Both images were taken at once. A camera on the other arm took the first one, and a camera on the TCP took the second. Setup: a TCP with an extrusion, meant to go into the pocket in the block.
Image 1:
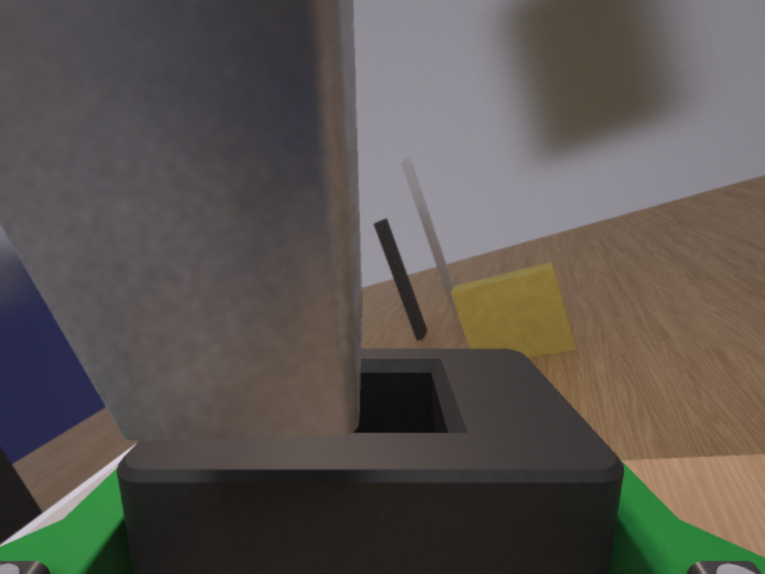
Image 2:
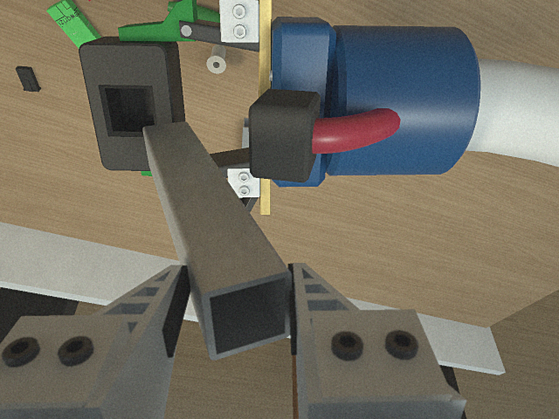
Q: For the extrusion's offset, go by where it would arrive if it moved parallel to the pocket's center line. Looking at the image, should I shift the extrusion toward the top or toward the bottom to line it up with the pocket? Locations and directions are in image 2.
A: Shift it toward the top of the image.

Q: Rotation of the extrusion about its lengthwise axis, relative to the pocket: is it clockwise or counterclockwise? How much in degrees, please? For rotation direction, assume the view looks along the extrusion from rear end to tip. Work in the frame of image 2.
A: counterclockwise, 2°

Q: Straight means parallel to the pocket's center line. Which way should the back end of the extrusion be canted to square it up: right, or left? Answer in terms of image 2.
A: It should be canted left.

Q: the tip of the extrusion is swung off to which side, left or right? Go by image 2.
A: left
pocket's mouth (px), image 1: x=375, y=388
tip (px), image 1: x=264, y=354
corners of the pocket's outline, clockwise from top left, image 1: x=321, y=362, x=431, y=362, x=450, y=424, x=298, y=424
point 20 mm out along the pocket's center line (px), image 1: x=375, y=266
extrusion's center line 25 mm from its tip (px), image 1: x=205, y=85
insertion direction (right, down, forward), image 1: [0.00, 0.98, 0.22]
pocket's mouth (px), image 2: x=129, y=111
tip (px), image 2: x=168, y=145
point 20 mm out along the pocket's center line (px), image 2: x=115, y=124
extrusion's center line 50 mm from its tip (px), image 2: x=190, y=190
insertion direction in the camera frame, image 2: [-0.01, -0.49, 0.87]
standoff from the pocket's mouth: 14.3 mm
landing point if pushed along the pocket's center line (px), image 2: x=175, y=135
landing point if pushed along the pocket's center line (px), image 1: x=272, y=474

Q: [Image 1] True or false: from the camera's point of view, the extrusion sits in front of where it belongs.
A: True

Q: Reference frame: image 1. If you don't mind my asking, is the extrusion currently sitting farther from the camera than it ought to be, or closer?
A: closer

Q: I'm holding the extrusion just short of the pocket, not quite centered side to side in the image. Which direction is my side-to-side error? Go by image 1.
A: Leftward.
